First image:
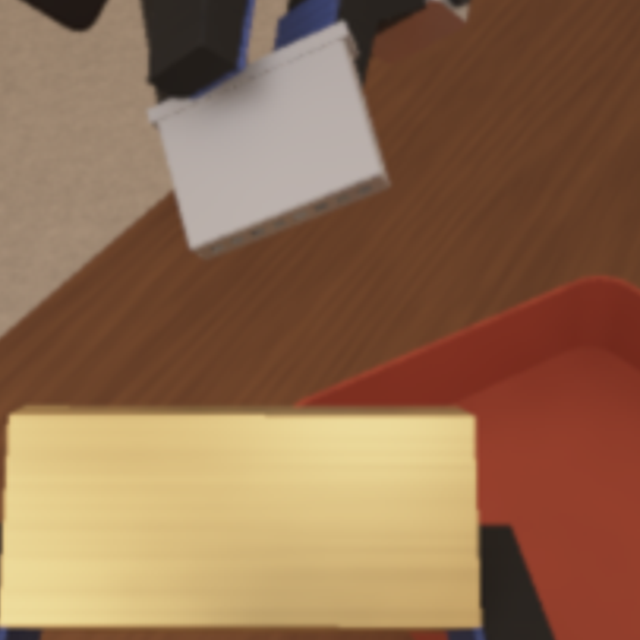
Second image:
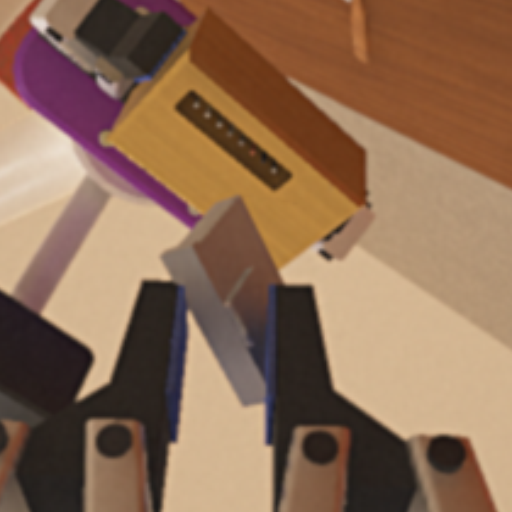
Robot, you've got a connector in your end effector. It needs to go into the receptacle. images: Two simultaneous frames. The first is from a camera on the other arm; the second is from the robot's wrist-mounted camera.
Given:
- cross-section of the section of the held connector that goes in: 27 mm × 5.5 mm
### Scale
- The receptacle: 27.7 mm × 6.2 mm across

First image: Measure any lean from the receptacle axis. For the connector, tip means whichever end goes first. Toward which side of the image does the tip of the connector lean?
Right
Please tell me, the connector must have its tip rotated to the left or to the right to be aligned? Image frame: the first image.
To the left.
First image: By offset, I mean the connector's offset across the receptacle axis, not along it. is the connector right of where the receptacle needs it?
yes
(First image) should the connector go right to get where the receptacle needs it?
no
